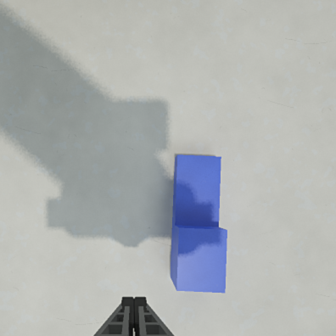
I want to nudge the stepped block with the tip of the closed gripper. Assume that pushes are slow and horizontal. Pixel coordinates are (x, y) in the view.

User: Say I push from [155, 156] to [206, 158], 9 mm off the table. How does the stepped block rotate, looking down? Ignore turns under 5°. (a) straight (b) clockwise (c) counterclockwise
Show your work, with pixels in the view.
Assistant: In the view, it goes mostly right.
The center of mass is at [196, 232].
The push's line passes above the center of mass.
Pushing right, above the center of mass, turns it clockwise.
Answer: b
